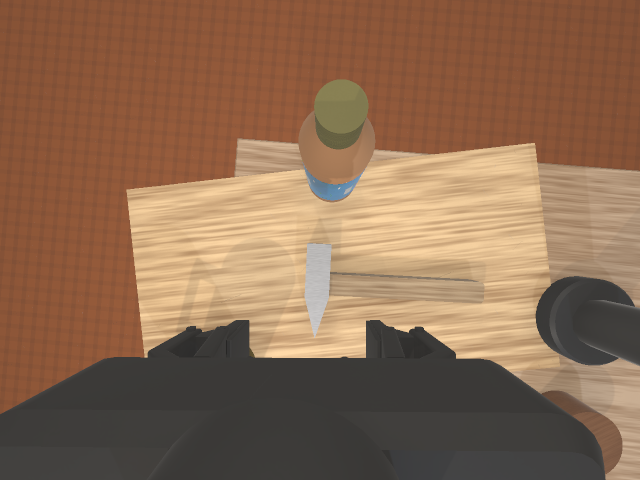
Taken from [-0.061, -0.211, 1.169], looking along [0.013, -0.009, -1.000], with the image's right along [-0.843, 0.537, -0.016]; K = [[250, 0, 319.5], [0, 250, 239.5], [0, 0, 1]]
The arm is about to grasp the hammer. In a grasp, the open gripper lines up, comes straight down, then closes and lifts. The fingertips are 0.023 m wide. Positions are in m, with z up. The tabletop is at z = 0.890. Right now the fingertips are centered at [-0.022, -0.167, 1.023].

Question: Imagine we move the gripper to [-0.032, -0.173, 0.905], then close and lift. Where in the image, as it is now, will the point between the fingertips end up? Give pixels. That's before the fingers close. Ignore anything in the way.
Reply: [320, 285]

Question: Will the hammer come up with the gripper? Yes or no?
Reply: No

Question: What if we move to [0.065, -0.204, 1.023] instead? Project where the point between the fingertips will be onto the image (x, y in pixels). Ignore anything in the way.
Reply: [150, 365]

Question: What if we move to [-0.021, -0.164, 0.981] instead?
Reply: [312, 321]

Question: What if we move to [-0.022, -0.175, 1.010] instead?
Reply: [302, 320]

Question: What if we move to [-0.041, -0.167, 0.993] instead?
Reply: [333, 307]

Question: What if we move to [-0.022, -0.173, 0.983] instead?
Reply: [307, 311]

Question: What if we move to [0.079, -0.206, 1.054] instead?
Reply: [77, 409]

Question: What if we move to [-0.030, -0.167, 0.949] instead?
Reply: [321, 300]

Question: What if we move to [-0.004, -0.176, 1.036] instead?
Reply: [268, 352]
